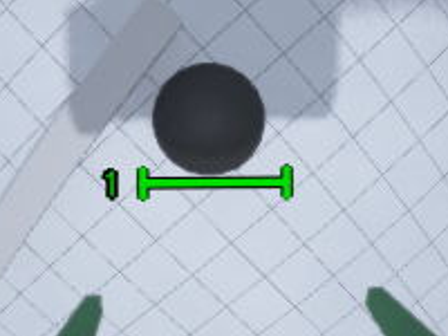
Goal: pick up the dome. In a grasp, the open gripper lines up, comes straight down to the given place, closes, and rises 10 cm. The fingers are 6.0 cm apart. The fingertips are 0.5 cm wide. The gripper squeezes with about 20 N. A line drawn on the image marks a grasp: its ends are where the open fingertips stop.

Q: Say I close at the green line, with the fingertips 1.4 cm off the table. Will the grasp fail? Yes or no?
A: Yes
